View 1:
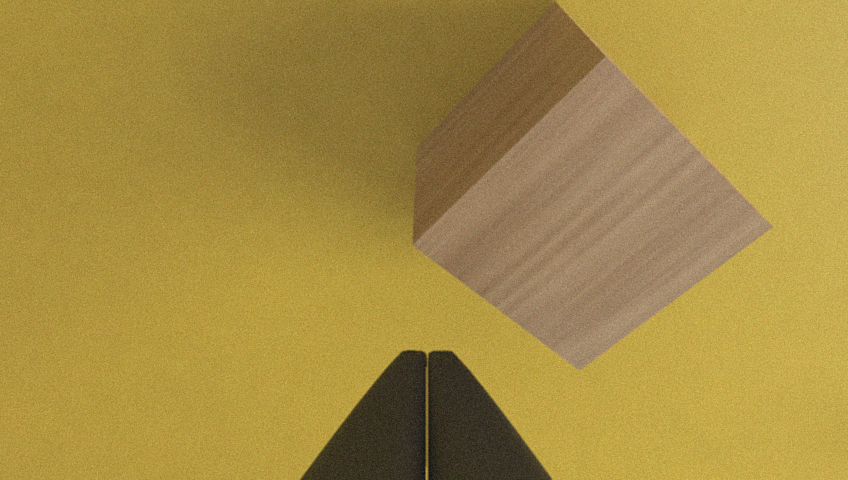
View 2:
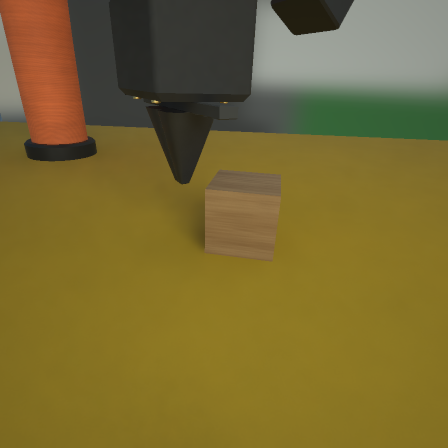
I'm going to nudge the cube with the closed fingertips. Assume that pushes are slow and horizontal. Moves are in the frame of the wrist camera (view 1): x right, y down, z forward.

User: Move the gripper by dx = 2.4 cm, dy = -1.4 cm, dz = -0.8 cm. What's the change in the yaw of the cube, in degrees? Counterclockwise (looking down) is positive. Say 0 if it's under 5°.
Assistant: 17

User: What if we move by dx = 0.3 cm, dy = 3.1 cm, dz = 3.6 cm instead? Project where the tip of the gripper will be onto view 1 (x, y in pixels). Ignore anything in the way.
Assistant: [436, 450]

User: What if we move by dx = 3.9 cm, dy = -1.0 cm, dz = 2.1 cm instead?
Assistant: [586, 301]

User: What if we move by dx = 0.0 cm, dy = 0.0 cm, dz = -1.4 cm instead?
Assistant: [427, 371]

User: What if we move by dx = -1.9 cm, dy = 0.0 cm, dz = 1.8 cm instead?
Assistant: [346, 345]

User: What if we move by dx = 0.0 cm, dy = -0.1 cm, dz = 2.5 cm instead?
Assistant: [426, 337]

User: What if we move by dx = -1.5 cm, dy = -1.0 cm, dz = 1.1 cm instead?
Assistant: [361, 306]
